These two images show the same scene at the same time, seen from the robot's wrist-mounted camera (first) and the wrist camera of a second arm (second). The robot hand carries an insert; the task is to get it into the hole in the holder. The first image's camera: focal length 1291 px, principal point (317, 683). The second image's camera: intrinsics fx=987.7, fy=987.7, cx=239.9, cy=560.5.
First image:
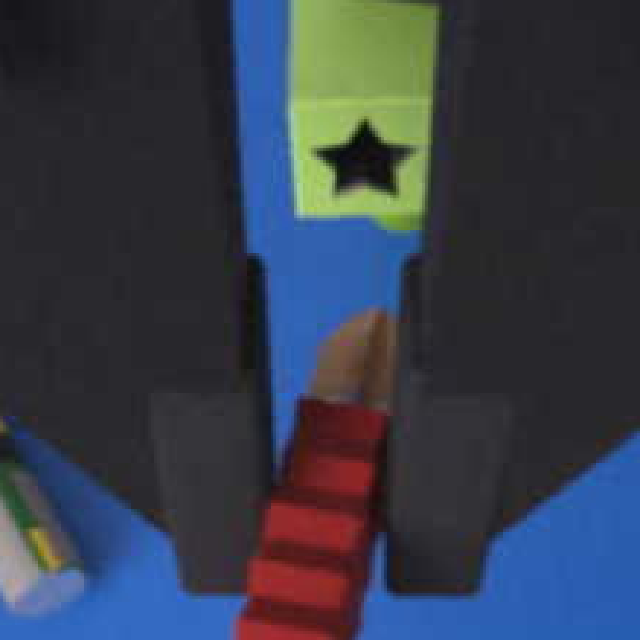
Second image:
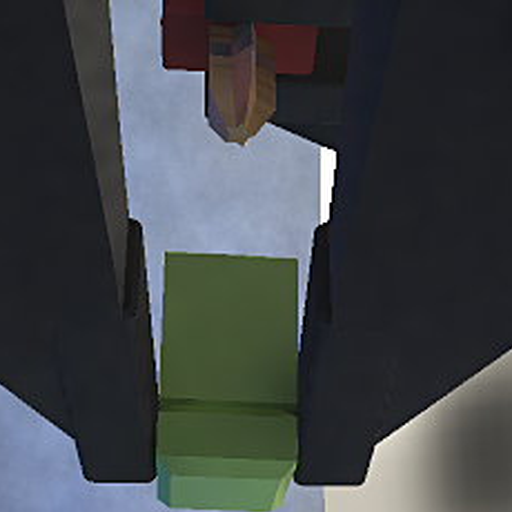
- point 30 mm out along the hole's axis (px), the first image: (366, 437)
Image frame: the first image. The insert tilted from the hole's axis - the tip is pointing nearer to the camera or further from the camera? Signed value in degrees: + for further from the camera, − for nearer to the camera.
0
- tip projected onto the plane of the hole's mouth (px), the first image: (378, 156)
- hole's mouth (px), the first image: (365, 163)
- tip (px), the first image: (379, 319)
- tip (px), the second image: (239, 135)
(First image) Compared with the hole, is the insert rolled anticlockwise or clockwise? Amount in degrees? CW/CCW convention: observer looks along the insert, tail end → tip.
2° clockwise
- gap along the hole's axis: 18 mm
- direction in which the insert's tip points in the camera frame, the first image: [0.21, -0.90, 0.38]
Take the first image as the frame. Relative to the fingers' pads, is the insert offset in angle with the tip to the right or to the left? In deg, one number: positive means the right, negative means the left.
12
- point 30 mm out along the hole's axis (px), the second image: (233, 57)
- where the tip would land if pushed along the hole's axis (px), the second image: (235, 280)
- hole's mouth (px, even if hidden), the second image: (227, 286)
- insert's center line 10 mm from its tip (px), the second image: (238, 75)
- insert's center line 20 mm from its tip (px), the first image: (330, 519)
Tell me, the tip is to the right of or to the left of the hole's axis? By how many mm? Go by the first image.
1 mm right
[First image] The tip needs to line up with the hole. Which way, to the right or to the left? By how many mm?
1 mm left
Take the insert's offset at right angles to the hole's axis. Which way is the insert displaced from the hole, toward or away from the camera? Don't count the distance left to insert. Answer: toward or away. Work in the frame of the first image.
toward
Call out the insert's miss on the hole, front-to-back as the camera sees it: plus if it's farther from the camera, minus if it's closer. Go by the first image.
-1 mm
